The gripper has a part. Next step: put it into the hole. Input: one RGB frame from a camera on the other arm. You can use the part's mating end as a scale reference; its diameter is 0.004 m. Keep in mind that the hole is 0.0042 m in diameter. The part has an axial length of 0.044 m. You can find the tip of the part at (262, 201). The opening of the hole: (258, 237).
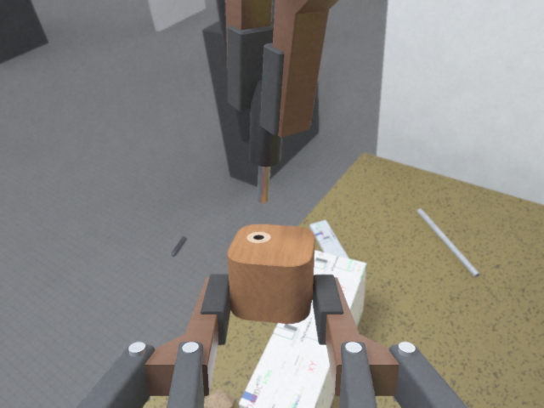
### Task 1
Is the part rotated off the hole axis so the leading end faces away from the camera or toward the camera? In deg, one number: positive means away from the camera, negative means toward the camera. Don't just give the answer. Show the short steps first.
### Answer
If it were straight, the part would be seen about 67° from end-on
It's seen about 53° from end-on
Its tail end leans 67 - 53 = 14° toward the camera, so its leading end points away from the camera
So: 14
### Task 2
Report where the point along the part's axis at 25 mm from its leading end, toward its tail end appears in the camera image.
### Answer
(265, 140)
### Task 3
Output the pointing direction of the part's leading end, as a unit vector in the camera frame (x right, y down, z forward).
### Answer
[-0.06, 0.80, 0.60]
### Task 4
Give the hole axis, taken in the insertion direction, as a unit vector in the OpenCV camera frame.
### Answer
[0.01, 0.92, 0.40]
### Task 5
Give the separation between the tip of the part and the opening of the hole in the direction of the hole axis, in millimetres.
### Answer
15.0 mm
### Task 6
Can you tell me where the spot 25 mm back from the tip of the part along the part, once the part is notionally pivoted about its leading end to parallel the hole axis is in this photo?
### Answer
(261, 133)
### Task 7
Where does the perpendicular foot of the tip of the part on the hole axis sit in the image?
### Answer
(257, 200)
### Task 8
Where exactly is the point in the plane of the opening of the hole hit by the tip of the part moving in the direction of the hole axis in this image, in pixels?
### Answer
(263, 237)
